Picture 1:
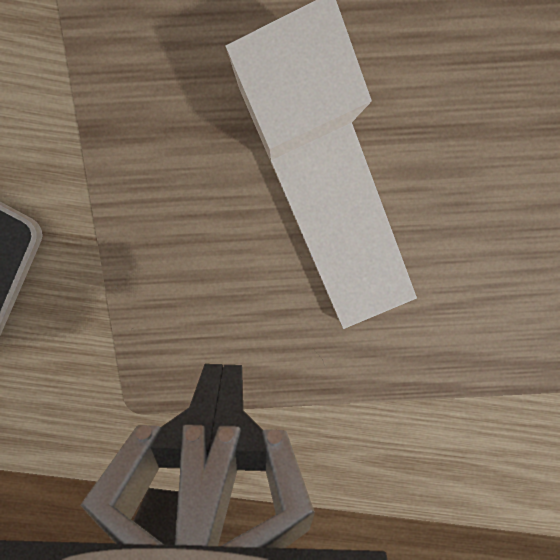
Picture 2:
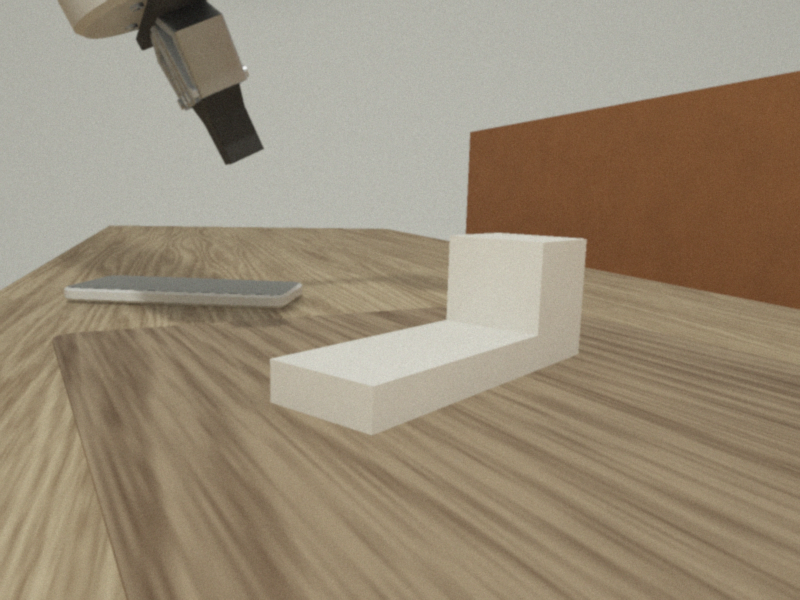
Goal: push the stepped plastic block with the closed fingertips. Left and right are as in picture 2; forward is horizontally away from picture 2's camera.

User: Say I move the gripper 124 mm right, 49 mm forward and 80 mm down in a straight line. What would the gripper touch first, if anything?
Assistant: The stepped plastic block
